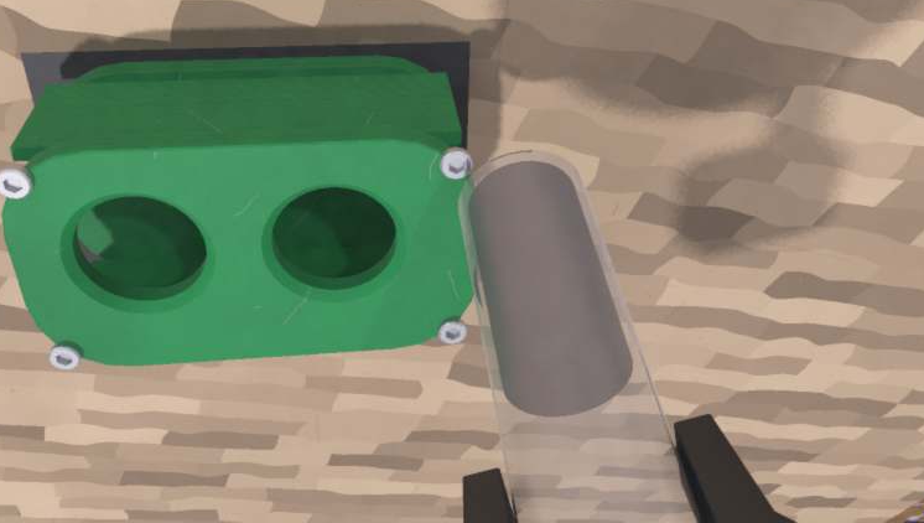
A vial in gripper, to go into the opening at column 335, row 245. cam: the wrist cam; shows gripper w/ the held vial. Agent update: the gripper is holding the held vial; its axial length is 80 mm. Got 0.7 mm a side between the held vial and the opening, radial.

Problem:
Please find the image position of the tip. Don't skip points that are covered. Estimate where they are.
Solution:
(520, 198)
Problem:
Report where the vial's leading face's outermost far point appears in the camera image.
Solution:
(523, 239)
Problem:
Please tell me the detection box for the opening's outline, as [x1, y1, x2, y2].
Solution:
[271, 192, 397, 295]
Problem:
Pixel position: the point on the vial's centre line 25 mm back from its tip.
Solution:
(545, 289)
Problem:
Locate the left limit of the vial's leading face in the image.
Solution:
(464, 206)
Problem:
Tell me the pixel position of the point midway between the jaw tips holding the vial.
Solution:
(592, 476)
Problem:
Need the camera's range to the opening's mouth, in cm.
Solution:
19.4 cm
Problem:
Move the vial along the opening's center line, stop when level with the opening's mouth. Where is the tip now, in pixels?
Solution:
(511, 170)
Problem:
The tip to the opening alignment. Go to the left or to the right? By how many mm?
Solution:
39.1 mm left
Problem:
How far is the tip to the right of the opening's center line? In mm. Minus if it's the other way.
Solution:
+39.1
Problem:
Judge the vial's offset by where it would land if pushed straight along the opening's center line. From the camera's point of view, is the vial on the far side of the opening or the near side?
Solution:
The near side
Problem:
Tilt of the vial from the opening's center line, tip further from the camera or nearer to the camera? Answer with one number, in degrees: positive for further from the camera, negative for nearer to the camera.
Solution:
-8
